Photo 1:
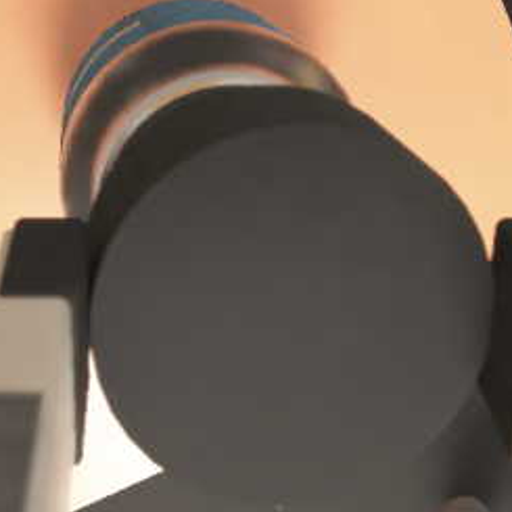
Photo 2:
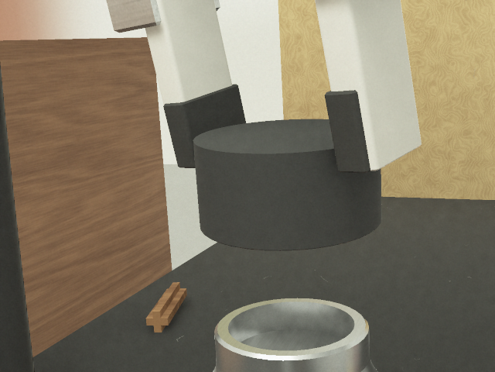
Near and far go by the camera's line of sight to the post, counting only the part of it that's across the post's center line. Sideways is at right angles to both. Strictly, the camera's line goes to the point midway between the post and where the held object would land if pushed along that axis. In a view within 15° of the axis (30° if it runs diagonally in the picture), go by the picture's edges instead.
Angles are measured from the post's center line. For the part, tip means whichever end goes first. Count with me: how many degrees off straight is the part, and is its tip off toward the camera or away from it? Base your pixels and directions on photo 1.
3 degrees, toward the camera.
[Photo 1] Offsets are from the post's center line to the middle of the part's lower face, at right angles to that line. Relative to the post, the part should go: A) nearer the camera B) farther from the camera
B
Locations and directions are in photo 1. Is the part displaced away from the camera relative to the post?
No
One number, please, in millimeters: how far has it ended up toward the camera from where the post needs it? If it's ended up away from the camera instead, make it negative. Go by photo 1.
+1 mm
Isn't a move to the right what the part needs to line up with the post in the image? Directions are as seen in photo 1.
No
